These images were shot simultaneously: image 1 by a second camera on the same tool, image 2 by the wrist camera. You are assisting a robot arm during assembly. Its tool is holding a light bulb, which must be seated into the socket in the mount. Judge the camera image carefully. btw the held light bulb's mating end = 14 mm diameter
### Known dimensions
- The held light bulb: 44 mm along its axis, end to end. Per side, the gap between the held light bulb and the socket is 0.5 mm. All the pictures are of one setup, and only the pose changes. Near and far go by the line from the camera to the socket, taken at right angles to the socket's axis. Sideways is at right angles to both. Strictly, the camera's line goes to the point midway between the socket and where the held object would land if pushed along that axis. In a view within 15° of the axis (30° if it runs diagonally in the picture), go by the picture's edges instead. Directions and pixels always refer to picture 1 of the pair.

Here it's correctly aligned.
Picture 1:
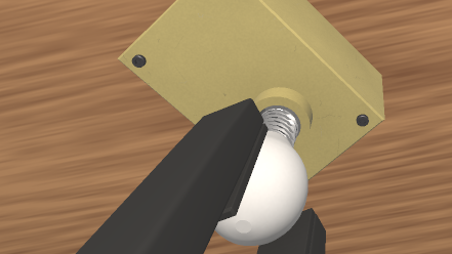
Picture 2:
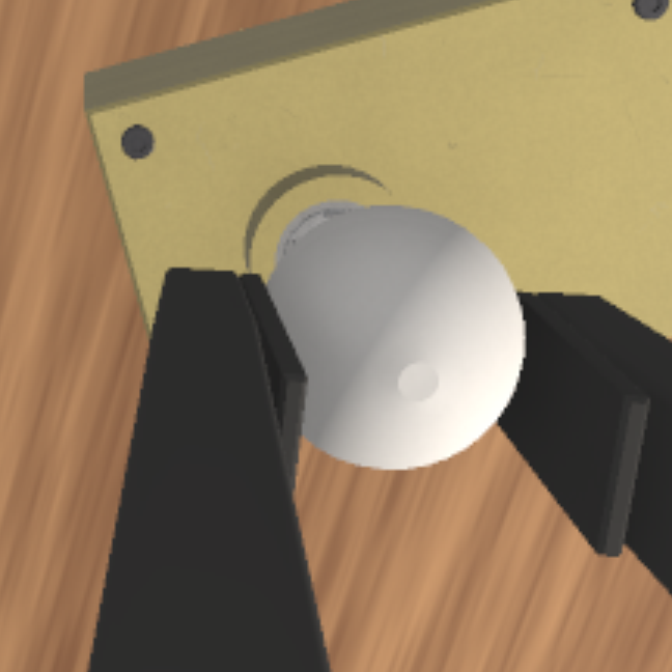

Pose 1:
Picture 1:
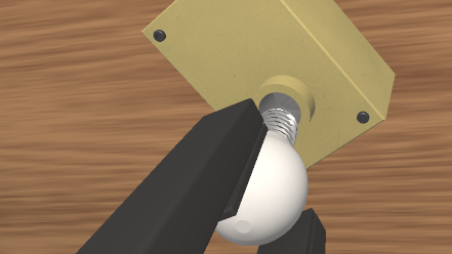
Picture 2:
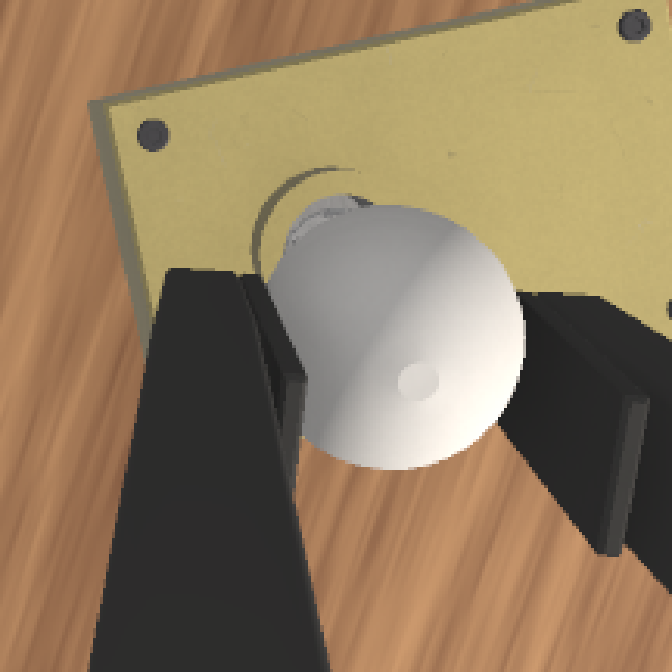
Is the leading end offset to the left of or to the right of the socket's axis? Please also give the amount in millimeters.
Right, 2 mm

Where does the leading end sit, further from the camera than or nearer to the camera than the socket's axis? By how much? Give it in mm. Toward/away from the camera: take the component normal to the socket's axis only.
Further, 1 mm

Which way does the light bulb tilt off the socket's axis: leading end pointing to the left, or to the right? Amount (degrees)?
Left, 7°

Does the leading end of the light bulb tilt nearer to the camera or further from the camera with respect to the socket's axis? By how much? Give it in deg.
Further, 5°

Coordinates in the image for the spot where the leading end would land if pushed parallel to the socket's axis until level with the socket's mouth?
(283, 117)
